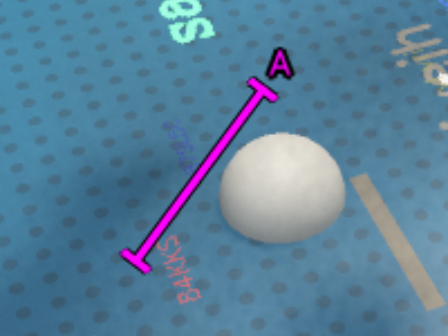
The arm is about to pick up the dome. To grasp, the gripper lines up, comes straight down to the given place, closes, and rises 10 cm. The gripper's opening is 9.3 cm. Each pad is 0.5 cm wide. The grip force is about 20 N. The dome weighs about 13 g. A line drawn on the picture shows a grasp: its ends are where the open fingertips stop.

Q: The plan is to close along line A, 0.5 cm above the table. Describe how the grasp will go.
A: The fingers miss it, and close on air.
